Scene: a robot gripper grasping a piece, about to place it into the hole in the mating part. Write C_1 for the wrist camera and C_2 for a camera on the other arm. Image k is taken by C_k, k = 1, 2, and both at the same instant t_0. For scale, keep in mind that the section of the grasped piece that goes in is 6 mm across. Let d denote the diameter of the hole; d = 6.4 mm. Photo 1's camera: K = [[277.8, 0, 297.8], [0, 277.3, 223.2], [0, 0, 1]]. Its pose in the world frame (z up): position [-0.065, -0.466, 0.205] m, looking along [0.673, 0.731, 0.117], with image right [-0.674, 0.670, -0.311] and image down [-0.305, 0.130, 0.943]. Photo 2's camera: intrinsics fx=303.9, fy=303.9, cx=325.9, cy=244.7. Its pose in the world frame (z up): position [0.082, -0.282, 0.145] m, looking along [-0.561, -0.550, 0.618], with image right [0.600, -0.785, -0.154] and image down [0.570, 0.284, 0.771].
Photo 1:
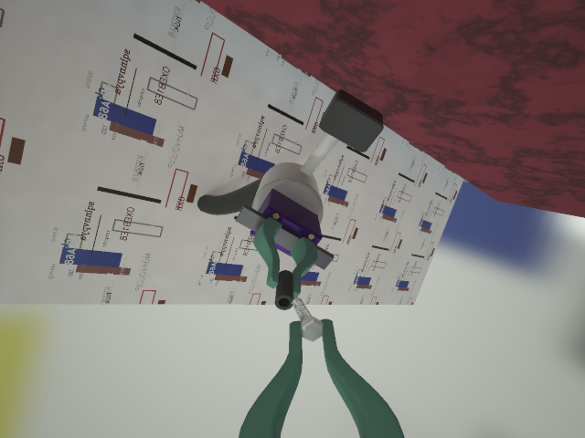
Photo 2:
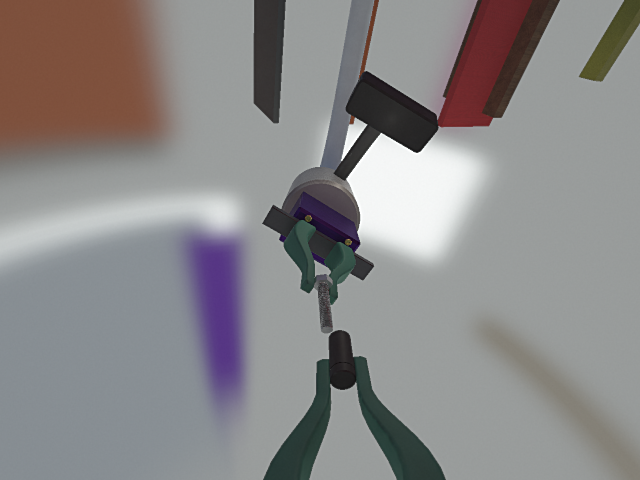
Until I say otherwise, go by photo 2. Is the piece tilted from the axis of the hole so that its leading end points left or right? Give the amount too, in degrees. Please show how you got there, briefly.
Leading end at (327, 330)
30 mm back along its center line: (322, 281)
If it were straight, that would be at (325, 295)
The difference has a component of 2.6 px left
At about 1.82 px/mm, that's 2.6 / 1.82 = 1.4 mm
Its rear end leans asin(1.4 / 30) = 3° that way, so its leading end points right
Answer: 3° right
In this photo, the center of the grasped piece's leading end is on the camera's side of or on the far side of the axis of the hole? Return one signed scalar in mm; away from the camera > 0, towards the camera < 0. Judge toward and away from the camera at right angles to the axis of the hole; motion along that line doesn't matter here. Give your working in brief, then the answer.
Photo 2: leading end at (327, 330), hole at (339, 339)
Photo 1: leading end at (297, 302), hole at (284, 302)
Let g be the gap along the axis, d the offset away from photo 2's camera, and s the offset to the right in photo 2
s ≈ -5.6 mm
In photo 2 it looks 4.4 mm out along the axis: 0.64 g - 0.77 d - 0.02 s = 4.4
In photo 1 it looks -0.4 mm out along the axis: 0.65 g + 0.67 d - 0.36 s = -0.4
Solving: g = 1.1 mm, d = -4.7 mm
Answer: -4.7
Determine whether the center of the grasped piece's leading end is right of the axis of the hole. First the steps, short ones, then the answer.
Leading end at (327, 330), hole at (339, 339)
Gap along the axis ≈ 1.1 mm
Pushed straight in, it lands at (327, 331)
Its miss has a component of 11.9 px left
Scale that way ≈ 2.14 px/mm
Offset = 11.9 / 2.14 = 5.6 mm
Answer: No
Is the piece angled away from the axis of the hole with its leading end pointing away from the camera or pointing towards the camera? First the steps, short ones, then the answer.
Leading end at (327, 330)
30 mm back along its center line: (322, 281)
If it were straight, that would be at (325, 295)
The difference has a component of 16.4 px towards the camera
At about 1.58 px/mm, that's 16.4 / 1.58 = 10.4 mm
Its rear end leans asin(10.4 / 30) = 20° that way, so its leading end points away from the camera
Answer: Away
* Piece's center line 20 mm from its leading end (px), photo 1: (306, 319)
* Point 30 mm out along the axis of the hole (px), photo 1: (282, 346)
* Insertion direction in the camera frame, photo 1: [-0.01, -0.41, 0.91]
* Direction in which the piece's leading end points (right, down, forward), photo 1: [-0.23, -0.14, 0.96]
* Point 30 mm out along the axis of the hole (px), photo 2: (336, 303)
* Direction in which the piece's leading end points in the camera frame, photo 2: [0.08, 0.68, -0.73]
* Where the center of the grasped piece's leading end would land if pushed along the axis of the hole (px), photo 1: (297, 301)
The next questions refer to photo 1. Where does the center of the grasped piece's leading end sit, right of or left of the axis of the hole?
Right
